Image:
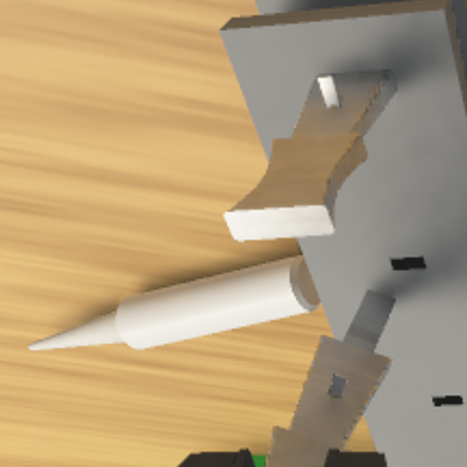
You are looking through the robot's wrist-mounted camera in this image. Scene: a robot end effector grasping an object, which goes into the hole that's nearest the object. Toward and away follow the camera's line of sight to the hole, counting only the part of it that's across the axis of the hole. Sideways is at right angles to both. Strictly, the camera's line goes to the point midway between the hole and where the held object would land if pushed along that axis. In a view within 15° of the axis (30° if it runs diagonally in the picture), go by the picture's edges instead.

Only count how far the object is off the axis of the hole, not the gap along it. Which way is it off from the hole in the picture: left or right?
Left

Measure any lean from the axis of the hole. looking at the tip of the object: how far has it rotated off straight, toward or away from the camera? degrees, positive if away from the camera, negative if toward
-2°

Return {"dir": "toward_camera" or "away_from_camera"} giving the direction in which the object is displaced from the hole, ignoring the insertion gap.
{"dir": "away_from_camera"}

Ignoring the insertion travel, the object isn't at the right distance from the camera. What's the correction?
Bring it closer to the camera.

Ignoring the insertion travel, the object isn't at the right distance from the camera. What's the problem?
It's too far from the camera.

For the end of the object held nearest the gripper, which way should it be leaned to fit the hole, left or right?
right

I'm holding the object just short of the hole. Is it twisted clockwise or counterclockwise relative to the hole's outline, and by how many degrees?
Clockwise, 27 degrees.

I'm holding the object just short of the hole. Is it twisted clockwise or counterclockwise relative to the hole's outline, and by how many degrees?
Clockwise, 27 degrees.
